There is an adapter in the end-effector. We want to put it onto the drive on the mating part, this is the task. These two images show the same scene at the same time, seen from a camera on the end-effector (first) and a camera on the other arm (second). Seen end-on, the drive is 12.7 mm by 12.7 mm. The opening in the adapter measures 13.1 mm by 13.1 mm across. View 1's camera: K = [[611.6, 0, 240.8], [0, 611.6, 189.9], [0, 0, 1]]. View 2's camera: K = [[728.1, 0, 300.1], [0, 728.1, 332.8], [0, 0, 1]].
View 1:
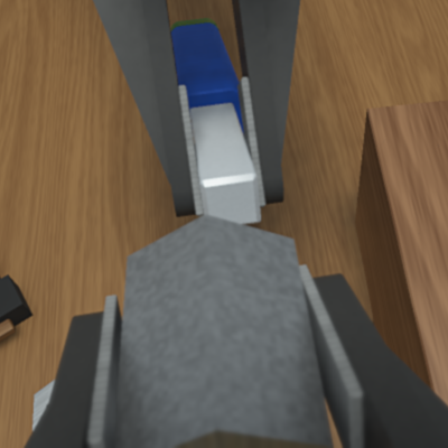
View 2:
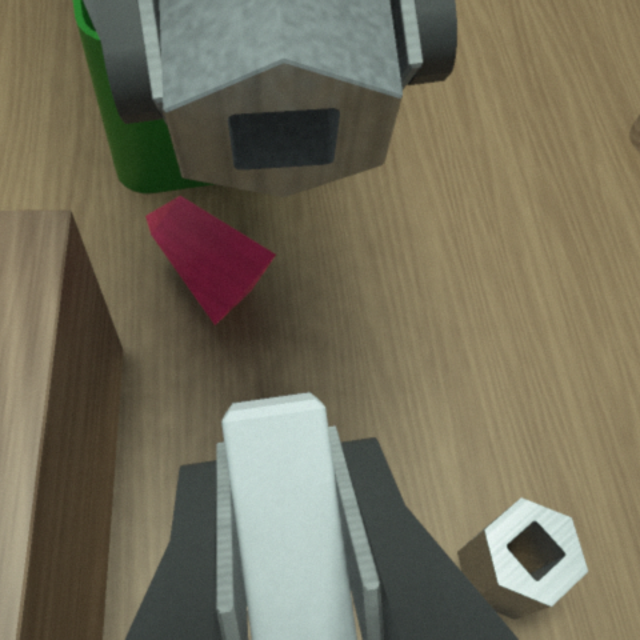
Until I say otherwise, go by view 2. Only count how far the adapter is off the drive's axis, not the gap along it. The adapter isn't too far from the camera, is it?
No, it isn't.

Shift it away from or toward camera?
Away

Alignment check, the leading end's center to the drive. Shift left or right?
left

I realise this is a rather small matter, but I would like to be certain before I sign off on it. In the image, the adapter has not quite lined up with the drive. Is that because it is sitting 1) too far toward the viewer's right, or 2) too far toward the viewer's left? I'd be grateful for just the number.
1

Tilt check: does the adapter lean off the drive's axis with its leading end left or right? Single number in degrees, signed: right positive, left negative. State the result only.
-3.1

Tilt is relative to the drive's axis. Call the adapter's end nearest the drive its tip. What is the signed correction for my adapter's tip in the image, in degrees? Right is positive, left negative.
3.1°

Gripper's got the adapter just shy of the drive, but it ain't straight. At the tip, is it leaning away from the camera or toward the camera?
Toward

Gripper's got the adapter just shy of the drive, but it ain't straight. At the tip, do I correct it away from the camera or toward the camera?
Away

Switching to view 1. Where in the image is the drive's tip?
(231, 204)

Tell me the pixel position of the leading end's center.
(215, 276)

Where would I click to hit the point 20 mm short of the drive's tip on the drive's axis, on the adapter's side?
(242, 254)

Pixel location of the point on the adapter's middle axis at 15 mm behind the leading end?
(220, 353)

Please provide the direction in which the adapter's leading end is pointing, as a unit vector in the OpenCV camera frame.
[-0.08, -0.68, 0.73]

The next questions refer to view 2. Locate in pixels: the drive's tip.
(271, 401)

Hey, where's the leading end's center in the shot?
(284, 141)

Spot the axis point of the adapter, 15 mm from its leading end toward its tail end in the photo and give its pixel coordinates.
(275, 37)

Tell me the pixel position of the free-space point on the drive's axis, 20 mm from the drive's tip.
(250, 247)

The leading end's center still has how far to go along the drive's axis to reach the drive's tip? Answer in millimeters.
31.9 mm

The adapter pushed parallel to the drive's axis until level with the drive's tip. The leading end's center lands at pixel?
(319, 397)

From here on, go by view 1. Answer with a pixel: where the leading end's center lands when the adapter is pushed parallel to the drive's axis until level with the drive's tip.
(202, 191)
